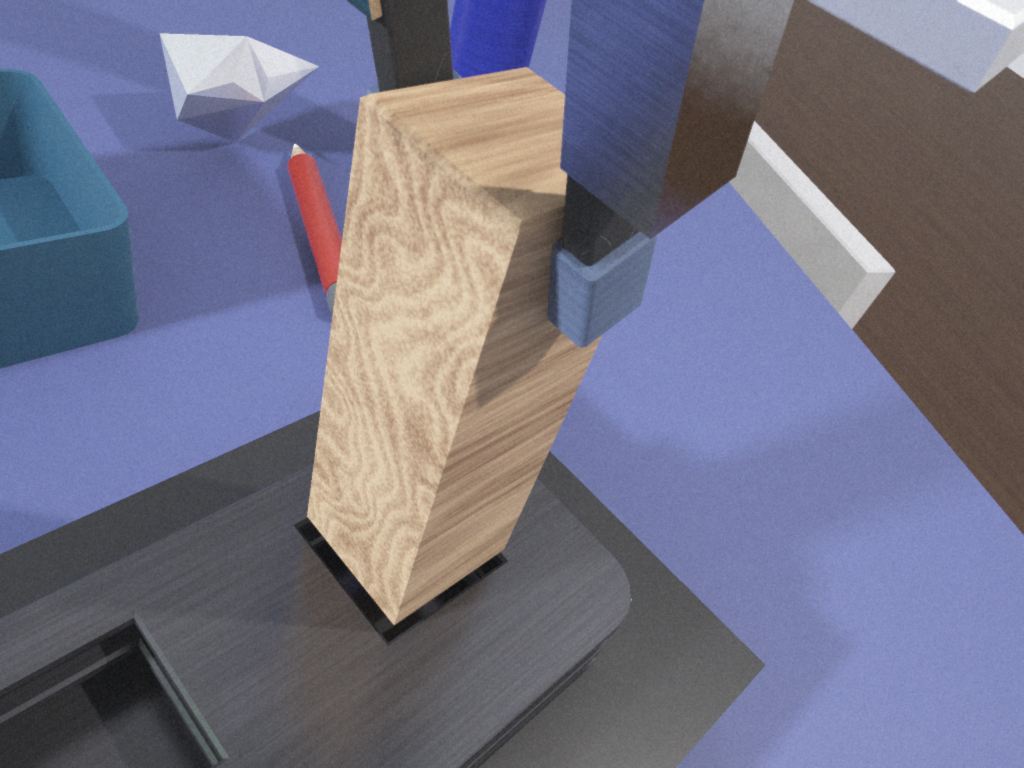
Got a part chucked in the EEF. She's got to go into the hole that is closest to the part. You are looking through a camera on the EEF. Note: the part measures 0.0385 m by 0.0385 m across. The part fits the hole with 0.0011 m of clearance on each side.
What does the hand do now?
It's lined up and straight, so guide it straight in.
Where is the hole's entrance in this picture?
(403, 543)
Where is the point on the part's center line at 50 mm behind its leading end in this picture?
(441, 417)
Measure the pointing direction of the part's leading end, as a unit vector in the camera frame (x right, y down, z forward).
[-0.25, 0.68, 0.69]
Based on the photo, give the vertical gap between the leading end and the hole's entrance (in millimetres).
3.5 mm
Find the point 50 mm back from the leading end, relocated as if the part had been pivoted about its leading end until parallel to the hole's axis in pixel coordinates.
(441, 417)
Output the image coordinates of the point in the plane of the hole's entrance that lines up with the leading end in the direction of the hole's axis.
(404, 542)
